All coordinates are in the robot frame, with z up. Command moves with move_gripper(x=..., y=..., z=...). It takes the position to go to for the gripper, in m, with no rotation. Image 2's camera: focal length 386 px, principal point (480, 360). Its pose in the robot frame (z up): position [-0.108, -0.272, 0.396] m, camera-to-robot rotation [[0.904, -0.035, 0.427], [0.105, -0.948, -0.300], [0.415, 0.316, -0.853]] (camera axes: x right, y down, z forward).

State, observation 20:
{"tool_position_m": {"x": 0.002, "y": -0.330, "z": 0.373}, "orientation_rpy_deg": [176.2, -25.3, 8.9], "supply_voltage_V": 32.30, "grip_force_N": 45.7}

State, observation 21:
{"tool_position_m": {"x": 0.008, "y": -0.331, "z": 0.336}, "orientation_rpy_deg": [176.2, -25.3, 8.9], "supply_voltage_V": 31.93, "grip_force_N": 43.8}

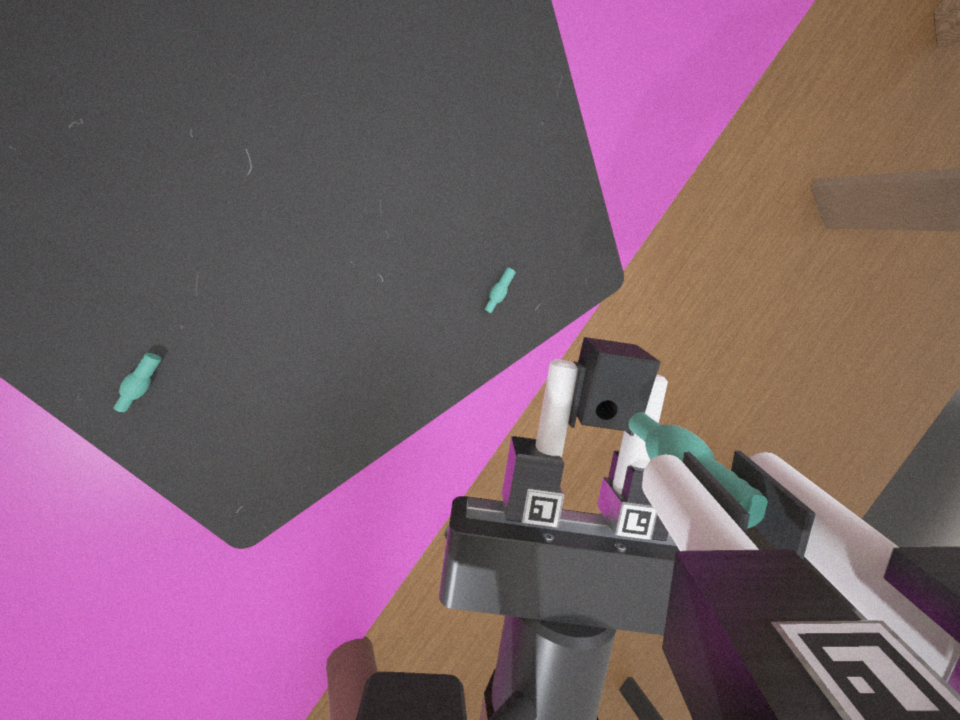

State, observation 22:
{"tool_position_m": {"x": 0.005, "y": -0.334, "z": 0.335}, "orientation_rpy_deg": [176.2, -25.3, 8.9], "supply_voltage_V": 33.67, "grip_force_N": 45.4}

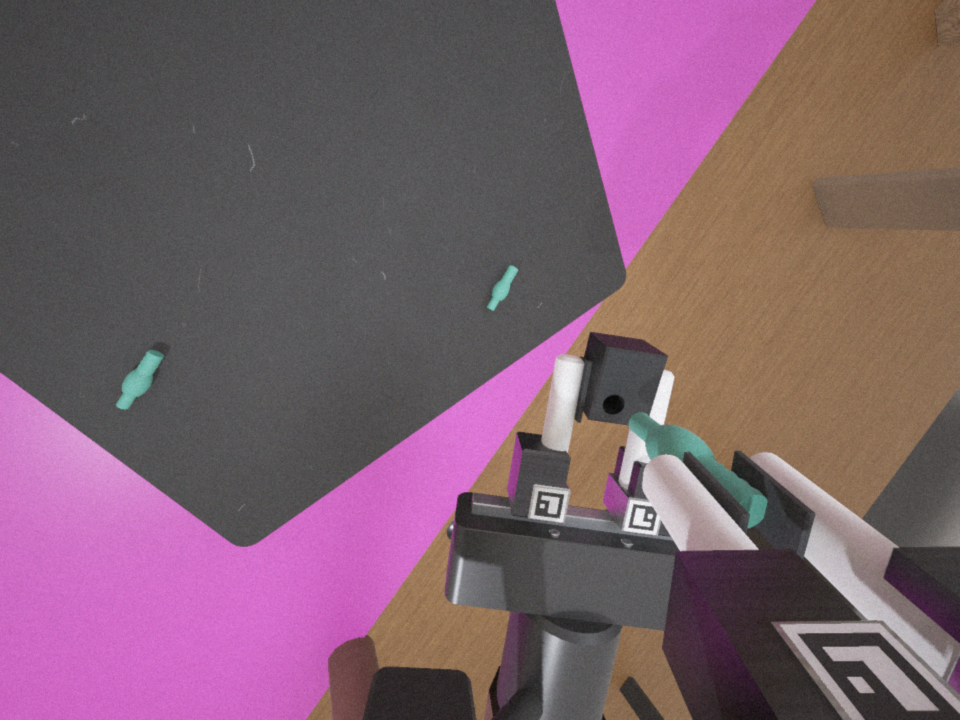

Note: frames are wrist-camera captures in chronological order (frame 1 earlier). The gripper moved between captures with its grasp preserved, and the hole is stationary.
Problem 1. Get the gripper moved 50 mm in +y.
move_gripper(x=0.005, y=-0.284, z=0.335)
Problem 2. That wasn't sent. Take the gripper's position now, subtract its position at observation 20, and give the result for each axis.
{"x": 0.003, "y": -0.004, "z": -0.038}
